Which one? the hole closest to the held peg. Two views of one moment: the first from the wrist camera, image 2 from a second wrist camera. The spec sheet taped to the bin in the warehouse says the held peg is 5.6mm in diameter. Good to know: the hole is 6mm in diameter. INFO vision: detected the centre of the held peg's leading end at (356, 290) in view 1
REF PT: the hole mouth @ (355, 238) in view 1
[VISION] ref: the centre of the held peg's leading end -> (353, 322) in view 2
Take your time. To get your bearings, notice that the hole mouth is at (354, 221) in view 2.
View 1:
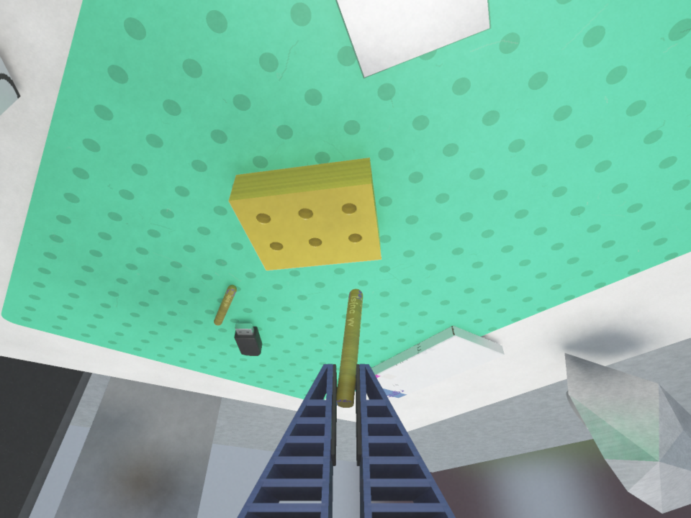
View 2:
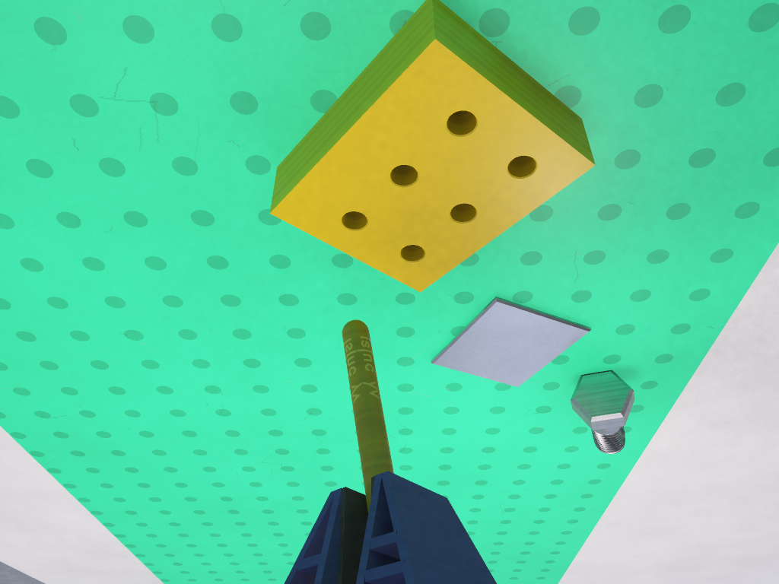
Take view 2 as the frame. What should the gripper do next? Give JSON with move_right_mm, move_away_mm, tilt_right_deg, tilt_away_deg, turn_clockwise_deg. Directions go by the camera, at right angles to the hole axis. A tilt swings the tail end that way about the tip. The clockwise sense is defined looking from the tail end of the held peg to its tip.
{"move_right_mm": -0.9, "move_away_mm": -1.0, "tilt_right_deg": -10, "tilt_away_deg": -1, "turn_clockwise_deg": 0}
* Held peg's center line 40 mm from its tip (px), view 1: (346, 386)
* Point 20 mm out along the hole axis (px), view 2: (351, 288)
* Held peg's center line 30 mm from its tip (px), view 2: (375, 458)
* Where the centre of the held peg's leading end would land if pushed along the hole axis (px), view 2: (357, 224)
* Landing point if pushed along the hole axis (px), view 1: (355, 236)
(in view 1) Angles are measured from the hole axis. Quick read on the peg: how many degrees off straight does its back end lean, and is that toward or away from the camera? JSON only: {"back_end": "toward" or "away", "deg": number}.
{"back_end": "toward", "deg": 8.0}
